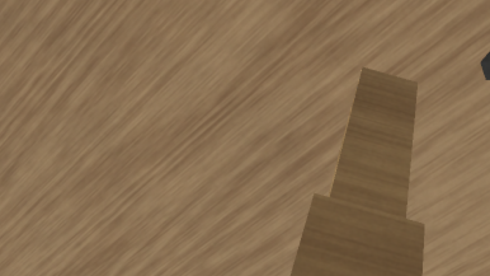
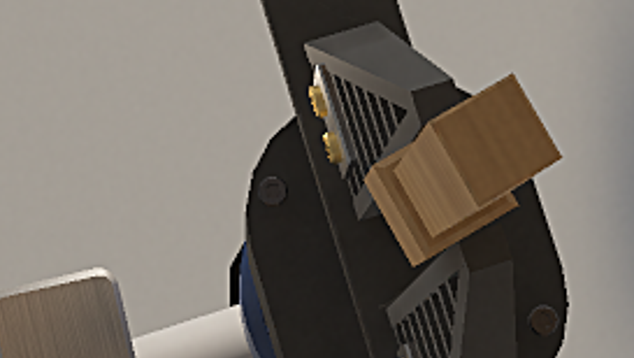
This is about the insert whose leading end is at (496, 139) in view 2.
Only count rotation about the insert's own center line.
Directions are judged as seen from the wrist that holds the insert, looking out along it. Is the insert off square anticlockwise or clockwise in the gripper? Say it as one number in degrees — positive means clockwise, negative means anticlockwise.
12.6
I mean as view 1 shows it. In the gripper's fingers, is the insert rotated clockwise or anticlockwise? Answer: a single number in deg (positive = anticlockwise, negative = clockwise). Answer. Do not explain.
-12.6
